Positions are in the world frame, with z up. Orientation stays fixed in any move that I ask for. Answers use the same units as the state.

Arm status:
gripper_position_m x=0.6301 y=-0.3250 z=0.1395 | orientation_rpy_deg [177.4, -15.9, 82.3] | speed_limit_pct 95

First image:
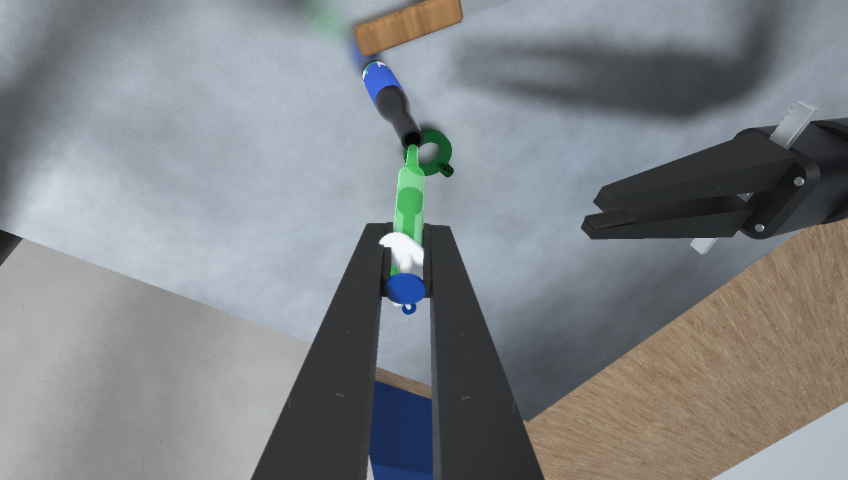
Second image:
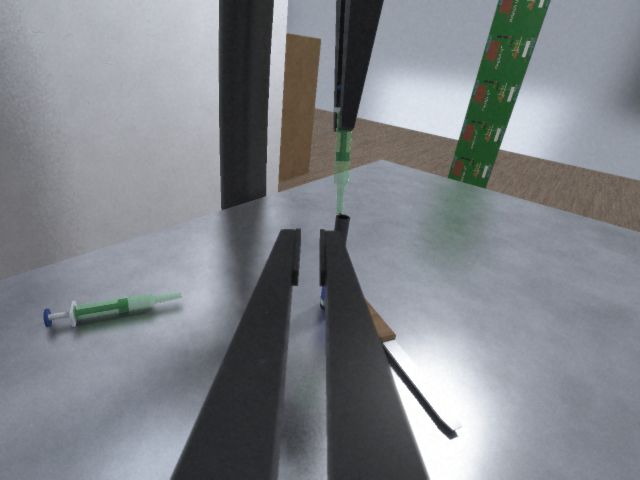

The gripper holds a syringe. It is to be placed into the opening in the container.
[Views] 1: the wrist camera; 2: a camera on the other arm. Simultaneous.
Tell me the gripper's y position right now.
-0.3250 m
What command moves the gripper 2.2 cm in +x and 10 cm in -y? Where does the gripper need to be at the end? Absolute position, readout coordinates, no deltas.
x=0.6521 y=-0.4250 z=0.1395
